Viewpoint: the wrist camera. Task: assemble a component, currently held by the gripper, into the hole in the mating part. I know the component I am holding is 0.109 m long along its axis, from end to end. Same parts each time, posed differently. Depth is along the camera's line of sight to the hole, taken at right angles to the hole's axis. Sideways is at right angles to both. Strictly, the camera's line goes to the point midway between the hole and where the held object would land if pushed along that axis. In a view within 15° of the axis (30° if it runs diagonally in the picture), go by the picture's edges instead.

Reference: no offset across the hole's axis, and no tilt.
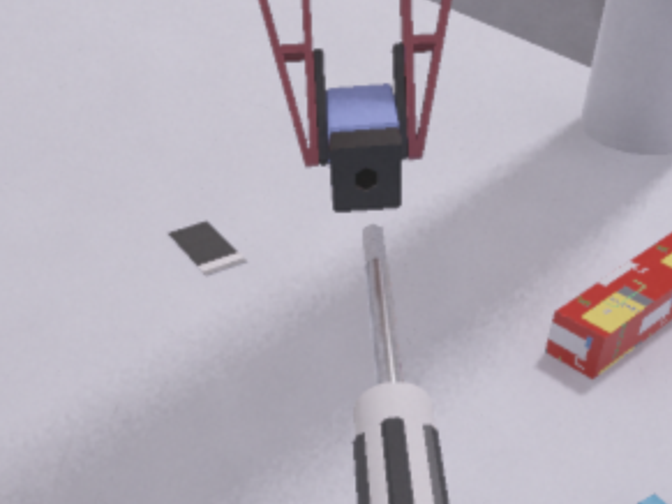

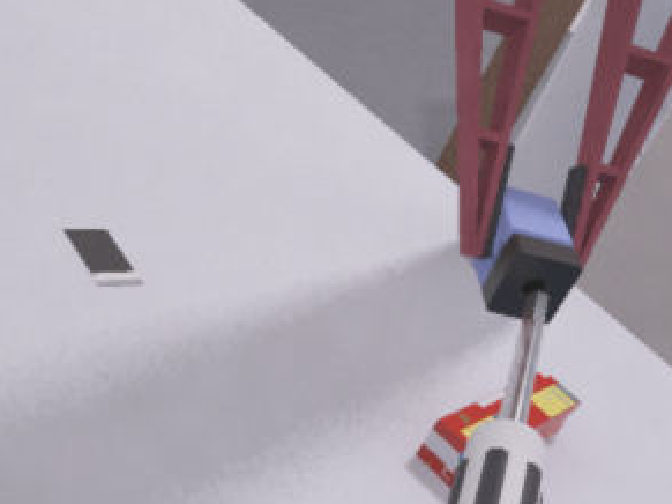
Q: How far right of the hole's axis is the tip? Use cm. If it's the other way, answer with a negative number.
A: 0.0
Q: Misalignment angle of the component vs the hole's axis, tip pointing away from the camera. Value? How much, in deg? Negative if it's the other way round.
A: 13
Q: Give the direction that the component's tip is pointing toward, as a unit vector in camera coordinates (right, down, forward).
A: [0.31, -0.61, 0.73]
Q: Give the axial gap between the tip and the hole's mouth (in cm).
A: 0.3 cm

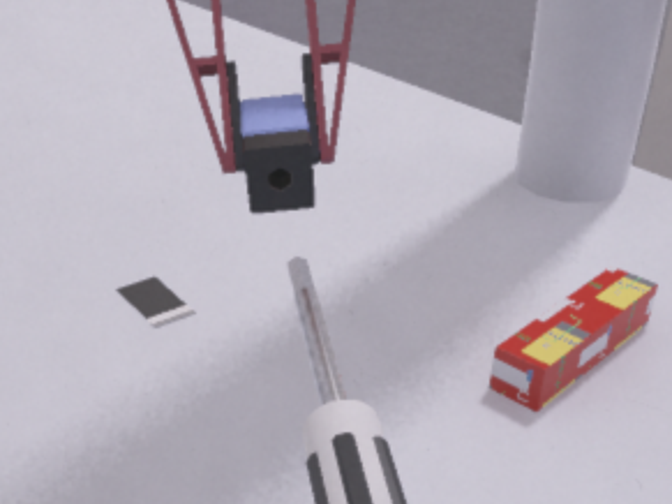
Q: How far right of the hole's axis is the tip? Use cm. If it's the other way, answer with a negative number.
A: 0.1
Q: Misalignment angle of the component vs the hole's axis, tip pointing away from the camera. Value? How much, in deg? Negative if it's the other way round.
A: -1
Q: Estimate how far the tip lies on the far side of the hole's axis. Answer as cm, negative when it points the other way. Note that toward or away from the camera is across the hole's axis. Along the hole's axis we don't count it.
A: 0.4
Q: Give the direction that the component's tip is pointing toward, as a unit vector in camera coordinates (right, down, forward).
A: [-0.13, -0.68, 0.72]
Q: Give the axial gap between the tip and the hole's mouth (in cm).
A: 2.3 cm

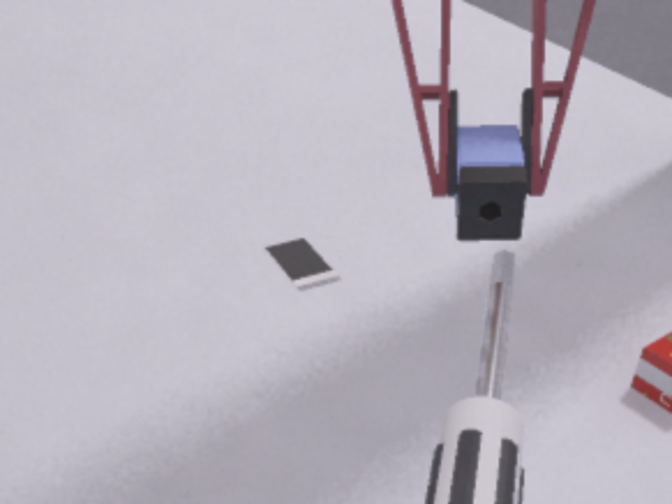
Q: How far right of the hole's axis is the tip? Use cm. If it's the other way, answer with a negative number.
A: 0.2
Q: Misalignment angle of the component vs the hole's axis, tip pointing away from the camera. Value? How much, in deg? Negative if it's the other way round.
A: 3
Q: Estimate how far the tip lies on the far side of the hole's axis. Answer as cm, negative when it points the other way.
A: -0.9
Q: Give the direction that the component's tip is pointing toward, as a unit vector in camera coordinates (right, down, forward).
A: [0.24, -0.68, 0.69]
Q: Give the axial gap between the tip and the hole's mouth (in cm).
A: 2.8 cm

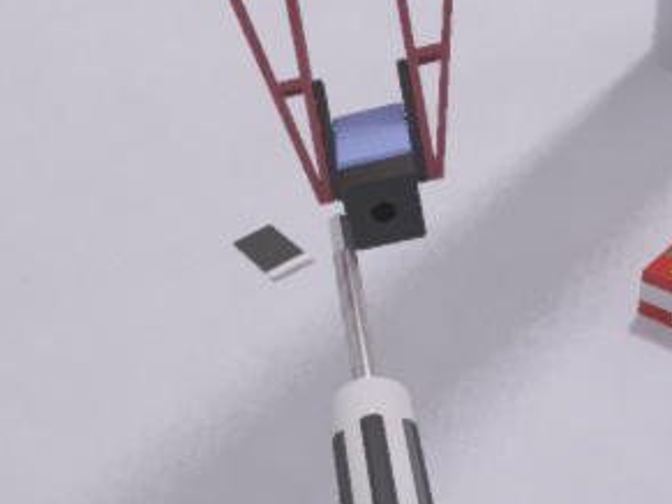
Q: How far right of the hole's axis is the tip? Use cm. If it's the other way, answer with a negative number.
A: -0.8
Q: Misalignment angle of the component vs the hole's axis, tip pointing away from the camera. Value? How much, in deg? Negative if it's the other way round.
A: -1
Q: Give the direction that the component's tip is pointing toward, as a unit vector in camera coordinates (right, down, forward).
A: [-0.06, -0.75, 0.66]
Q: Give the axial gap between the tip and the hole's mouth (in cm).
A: 0.2 cm

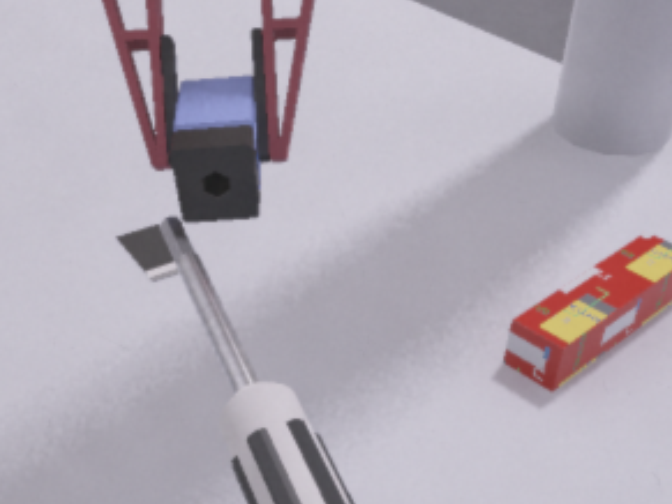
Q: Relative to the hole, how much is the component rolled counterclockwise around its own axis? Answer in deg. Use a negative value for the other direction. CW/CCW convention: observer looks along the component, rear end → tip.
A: 18
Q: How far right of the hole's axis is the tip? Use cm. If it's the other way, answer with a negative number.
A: -0.7
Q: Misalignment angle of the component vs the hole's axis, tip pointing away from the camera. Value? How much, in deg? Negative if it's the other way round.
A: -1
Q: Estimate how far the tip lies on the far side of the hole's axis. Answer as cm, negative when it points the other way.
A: 0.7
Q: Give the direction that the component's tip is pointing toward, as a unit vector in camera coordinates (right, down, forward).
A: [-0.35, -0.73, 0.59]
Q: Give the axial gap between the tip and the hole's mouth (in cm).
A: 0.2 cm

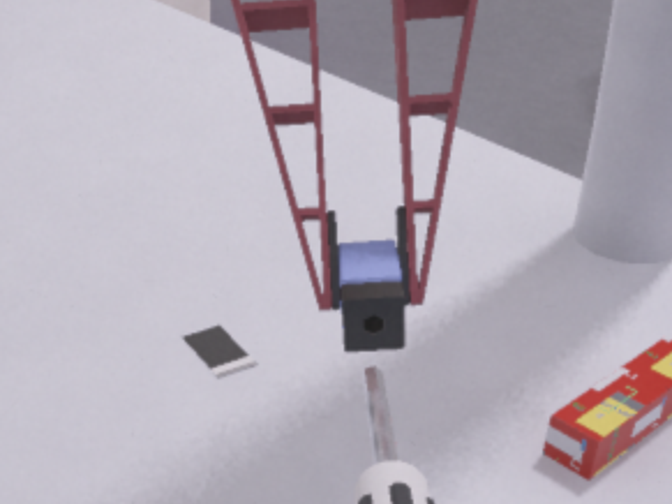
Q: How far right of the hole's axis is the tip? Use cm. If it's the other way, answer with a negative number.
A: -0.1
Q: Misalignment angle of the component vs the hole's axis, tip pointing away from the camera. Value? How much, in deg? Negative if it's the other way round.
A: 14
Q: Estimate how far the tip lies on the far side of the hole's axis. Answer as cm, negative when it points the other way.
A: -0.3
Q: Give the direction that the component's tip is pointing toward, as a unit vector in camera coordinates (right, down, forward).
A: [0.02, -0.47, 0.88]
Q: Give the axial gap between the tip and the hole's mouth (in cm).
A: 2.0 cm

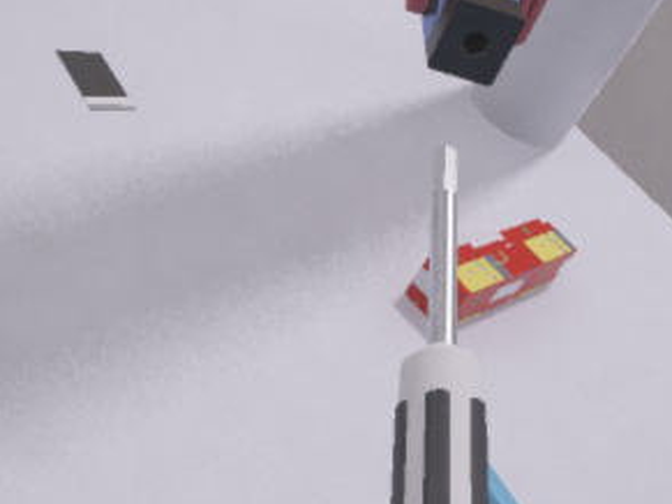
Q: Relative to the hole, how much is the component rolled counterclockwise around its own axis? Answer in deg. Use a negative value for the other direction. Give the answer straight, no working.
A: 22
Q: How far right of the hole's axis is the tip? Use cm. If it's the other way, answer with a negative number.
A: -0.8
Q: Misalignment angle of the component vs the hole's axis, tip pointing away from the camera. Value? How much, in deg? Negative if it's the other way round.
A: -4
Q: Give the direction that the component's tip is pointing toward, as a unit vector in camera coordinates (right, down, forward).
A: [0.10, -0.84, 0.53]
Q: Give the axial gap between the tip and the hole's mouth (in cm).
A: 3.0 cm
